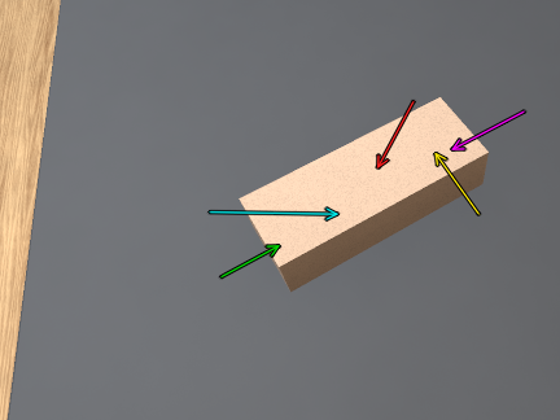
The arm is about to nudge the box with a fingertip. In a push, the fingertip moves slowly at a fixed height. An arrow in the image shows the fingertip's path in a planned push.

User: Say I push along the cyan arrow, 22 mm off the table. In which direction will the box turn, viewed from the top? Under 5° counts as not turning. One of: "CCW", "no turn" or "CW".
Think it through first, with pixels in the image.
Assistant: The push goes from (209, 212) to (336, 214).
In the image, it goes mostly right.
The center of mass is at (368, 190). Projected to the push's height, it's at (367, 183).
The push's line passes below the center of mass.
Pushing right, below the center of mass, turns it counterclockwise.
Answer: CCW
